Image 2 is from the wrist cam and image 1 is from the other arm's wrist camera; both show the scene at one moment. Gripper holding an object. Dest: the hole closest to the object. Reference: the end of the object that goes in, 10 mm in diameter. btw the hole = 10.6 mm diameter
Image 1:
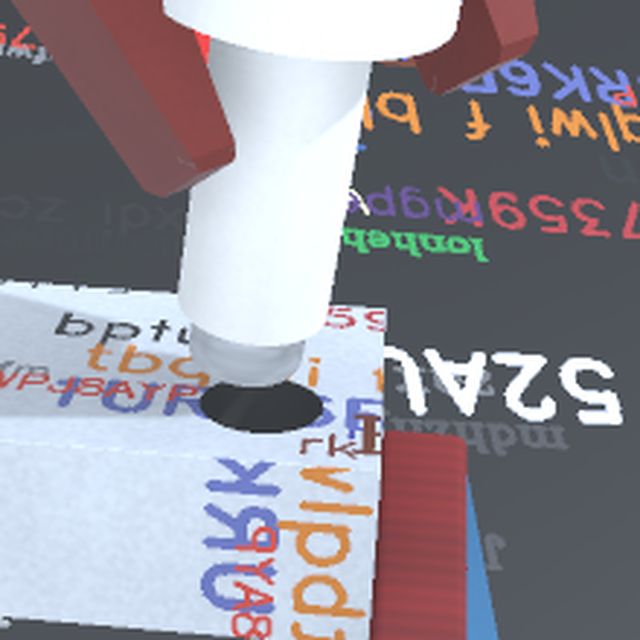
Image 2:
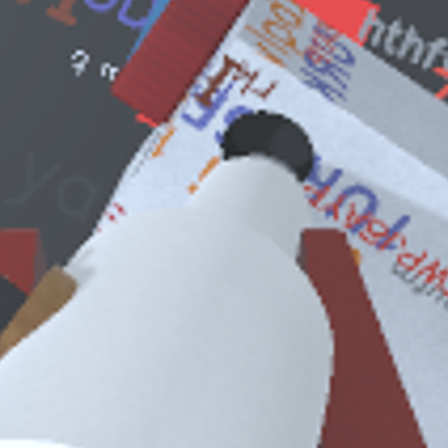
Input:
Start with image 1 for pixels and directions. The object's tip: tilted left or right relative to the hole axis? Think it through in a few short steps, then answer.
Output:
Tip at (244, 354)
30 mm back along its center line: (293, 35)
If it were straight, that would be at (259, 15)
The difference has a component of 34.2 px right
At about 12.51 px/mm, that's 34.2 / 12.51 = 2.7 mm
Its back end leans asin(2.7 / 30) = 5° that way, so its tip points left
Final answer: Left

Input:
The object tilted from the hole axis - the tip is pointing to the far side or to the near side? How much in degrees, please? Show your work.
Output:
If it were straight, the object would be seen about 65° from end-on
It's seen about 56° from end-on
Its back end leans 65 - 56 = 9° to the near side, so its tip points to the far side
Final answer: Far side, 9°

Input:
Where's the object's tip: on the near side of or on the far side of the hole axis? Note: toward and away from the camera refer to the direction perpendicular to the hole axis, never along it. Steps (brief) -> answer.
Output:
Image 1: tip at (244, 354), hole at (261, 404)
Image 2: tip at (261, 195), hole at (267, 152)
Let g be the gap along the axis, d the offset away from image 1's camera, and s the offset to the right in image 1
s ≈ -1.6 mm
In image 1 it looks 4.1 mm out along the axis: 0.89 g + 0.45 d = 4.1
In image 2 it looks 4.7 mm out along the axis: 0.54 g + 0.82 d - 0.18 s = 4.7
Solving: g = 2.8 mm, d = 3.5 mm
Final answer: Far side
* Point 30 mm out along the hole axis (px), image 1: (278, 61)
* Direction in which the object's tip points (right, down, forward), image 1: [-0.14, 0.90, 0.41]
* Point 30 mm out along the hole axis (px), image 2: (209, 323)
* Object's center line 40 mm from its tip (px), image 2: (169, 385)
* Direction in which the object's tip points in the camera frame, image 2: [0.27, -0.18, 0.95]
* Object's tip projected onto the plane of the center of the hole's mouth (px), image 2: (265, 181)
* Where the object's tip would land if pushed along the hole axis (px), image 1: (243, 385)
